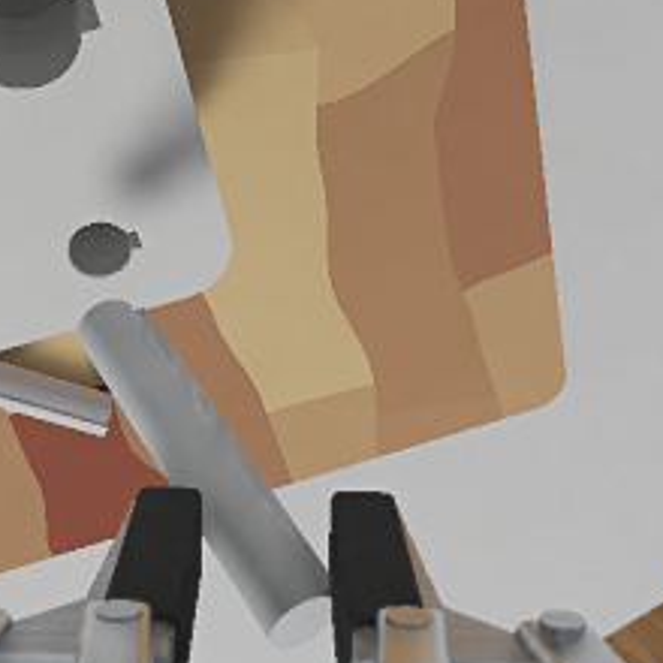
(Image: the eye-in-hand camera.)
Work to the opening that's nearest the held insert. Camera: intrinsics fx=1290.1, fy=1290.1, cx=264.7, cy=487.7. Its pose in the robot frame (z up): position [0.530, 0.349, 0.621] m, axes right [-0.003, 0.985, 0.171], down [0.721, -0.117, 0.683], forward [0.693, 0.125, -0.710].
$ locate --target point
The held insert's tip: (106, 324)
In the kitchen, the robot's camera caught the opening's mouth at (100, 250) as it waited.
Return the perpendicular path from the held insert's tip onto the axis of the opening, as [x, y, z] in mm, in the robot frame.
[0.6, 0.7, 0.0]
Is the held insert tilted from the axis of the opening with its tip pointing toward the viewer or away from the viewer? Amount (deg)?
Toward, 7 deg
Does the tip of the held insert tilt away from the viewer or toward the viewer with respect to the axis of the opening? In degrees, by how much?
Toward, 7 deg
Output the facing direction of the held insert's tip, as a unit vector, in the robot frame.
[-0.10, -0.32, -0.94]
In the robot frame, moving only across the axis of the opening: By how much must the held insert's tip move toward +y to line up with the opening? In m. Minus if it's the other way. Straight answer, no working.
0.0007
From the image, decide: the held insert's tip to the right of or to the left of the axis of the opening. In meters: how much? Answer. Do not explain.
Left, 0.0007 m
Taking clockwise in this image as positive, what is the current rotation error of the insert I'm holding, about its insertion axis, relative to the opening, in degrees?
+13°
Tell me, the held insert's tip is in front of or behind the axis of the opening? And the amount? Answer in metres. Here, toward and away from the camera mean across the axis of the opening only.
In front, 0.0006 m
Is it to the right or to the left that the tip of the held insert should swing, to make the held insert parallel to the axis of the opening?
Right
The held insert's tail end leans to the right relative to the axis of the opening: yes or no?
Yes
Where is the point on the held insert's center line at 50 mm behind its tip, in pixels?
(261, 560)
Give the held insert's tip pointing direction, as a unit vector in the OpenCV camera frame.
[-0.47, -0.68, 0.56]
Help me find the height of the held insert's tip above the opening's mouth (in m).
0.0212 m
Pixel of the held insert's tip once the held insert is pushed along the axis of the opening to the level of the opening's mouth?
(95, 247)
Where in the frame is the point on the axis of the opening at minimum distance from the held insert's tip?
(111, 327)
